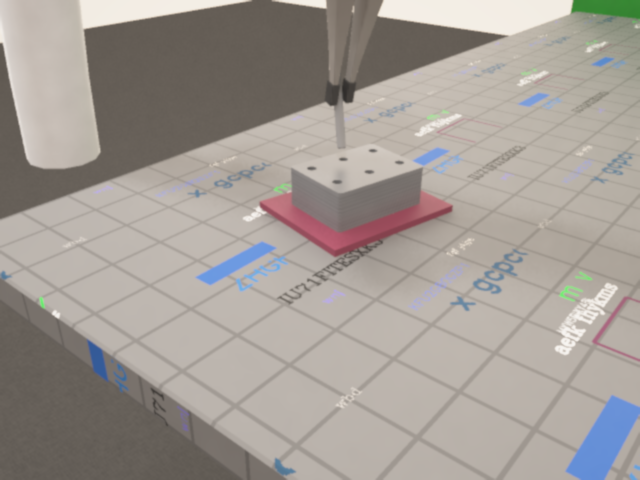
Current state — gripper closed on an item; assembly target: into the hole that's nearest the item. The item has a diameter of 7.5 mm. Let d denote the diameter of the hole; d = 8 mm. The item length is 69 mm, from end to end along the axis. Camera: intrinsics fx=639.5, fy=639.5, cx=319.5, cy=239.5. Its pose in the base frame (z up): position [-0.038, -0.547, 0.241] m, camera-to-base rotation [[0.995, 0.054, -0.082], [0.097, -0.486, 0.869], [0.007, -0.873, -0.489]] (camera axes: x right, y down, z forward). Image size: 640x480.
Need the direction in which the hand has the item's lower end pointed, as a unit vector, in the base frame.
[0.11, -0.28, -0.95]

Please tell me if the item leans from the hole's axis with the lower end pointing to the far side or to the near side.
near side

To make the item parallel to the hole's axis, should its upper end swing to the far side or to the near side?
near side

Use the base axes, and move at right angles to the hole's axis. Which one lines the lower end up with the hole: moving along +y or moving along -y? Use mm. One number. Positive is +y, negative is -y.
2

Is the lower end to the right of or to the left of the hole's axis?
left

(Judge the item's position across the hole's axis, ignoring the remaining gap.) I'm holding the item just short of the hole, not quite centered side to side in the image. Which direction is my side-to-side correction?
Rightward.

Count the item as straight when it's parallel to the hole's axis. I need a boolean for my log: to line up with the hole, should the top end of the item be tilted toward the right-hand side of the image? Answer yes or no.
yes

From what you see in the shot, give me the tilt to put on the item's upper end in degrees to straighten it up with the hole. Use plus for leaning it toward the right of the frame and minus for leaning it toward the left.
5.6°

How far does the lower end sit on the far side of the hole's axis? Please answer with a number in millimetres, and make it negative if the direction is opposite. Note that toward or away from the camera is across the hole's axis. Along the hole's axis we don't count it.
-2

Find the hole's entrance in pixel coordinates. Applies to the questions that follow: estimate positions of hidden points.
[343, 159]

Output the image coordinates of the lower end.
[341, 148]

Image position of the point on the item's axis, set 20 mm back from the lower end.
[339, 123]

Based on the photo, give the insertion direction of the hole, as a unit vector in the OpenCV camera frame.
[-0.01, 0.87, 0.49]

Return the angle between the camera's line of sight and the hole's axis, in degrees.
68.0°

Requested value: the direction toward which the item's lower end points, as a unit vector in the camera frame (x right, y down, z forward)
[0.08, 0.97, 0.21]

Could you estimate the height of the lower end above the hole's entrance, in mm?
11 mm

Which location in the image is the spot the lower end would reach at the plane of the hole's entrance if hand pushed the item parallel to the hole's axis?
[341, 160]

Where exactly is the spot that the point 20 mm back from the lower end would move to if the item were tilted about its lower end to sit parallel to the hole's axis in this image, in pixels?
[342, 125]

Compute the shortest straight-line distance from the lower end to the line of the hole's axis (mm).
3 mm
